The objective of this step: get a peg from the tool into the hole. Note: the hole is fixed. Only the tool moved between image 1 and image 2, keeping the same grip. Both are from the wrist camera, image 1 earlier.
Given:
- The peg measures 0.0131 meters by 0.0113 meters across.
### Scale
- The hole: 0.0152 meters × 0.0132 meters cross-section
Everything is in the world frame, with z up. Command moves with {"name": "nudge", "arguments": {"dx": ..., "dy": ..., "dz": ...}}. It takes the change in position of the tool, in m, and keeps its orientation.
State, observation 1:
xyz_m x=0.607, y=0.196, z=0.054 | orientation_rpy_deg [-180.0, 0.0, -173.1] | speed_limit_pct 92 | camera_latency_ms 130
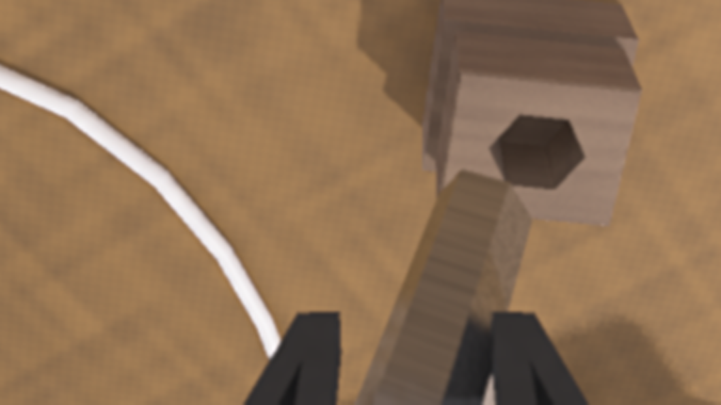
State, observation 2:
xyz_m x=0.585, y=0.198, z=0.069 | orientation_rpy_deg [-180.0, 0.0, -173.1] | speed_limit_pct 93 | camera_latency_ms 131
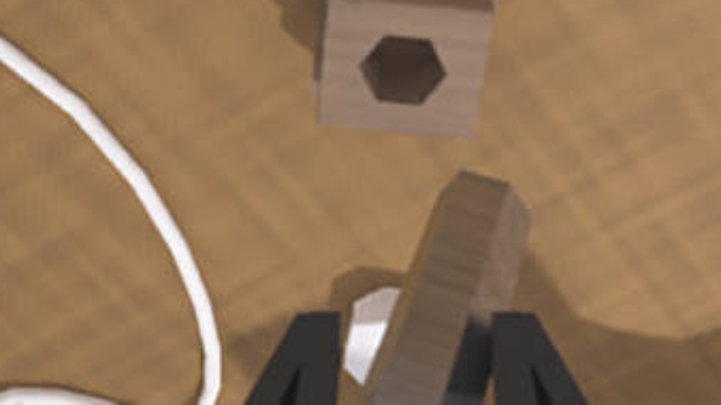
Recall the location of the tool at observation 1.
x=0.607, y=0.196, z=0.054
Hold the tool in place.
{"name": "nudge", "arguments": {"dx": 0.000, "dy": 0.000, "dz": 0.000}}
